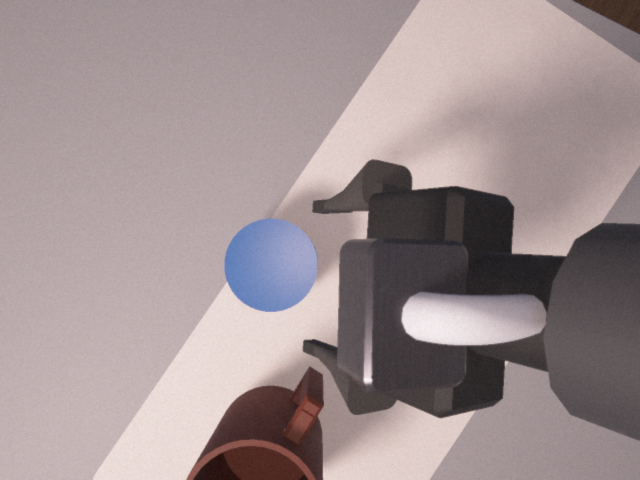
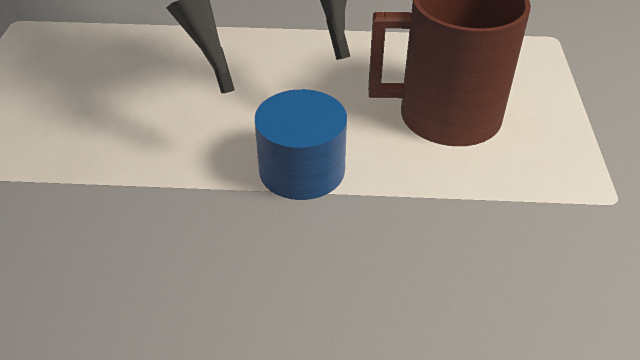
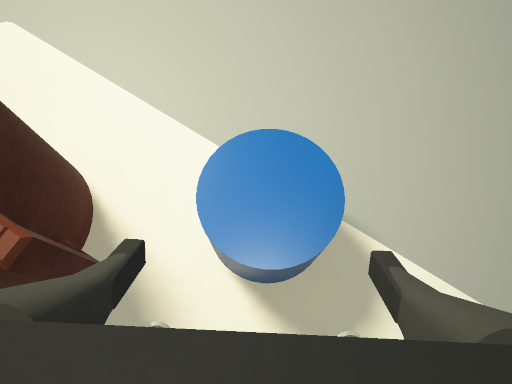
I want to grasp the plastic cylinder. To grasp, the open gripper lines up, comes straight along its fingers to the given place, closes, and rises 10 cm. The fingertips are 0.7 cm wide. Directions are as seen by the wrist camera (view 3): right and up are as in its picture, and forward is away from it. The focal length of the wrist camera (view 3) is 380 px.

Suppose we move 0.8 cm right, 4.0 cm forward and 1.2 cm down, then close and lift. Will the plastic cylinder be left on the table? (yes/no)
yes
